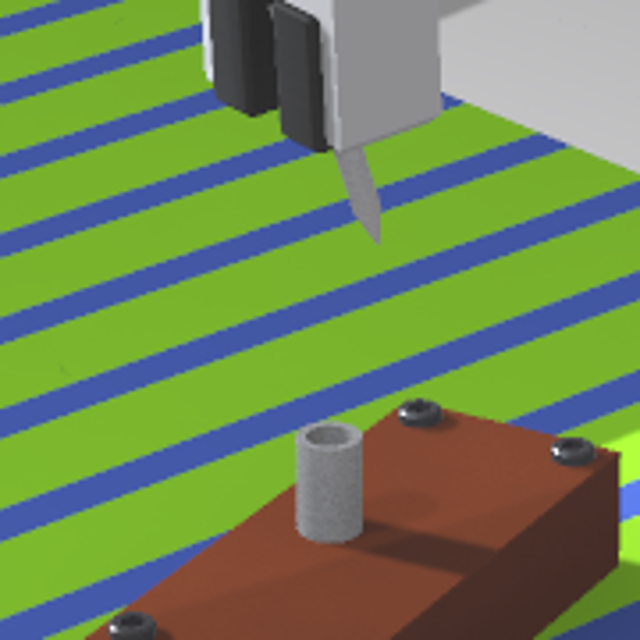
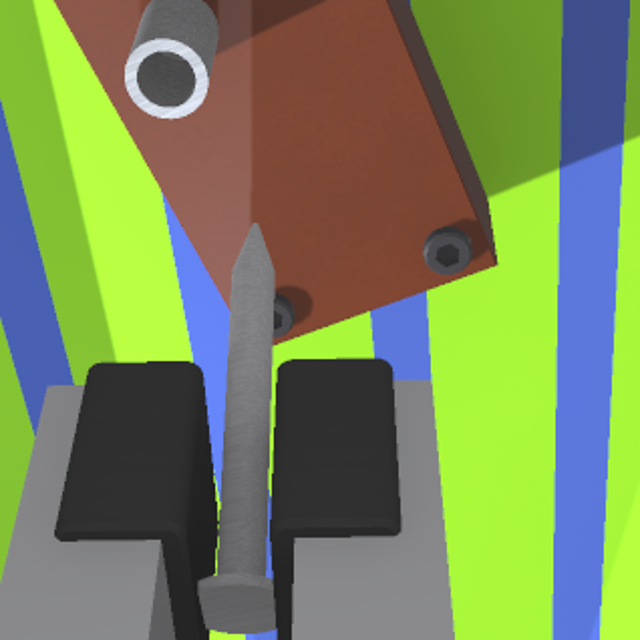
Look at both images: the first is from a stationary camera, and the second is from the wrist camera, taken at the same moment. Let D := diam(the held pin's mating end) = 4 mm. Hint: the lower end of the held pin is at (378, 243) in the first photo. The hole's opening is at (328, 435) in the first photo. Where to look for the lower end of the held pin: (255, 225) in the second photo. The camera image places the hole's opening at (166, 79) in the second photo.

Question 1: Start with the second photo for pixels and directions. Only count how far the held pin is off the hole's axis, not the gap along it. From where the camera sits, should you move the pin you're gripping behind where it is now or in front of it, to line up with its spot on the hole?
Behind
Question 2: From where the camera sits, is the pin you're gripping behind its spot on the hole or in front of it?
In front
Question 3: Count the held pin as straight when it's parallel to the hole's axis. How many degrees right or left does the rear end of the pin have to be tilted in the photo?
5° left.
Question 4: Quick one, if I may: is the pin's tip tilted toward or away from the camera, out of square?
Toward
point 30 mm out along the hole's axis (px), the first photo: (326, 248)
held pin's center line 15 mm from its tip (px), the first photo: (350, 158)
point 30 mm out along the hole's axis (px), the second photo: (133, 202)
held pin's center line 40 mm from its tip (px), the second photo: (240, 593)
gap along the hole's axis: 35.0 mm
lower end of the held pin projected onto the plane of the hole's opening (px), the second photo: (273, 77)
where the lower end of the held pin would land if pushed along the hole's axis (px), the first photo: (380, 465)
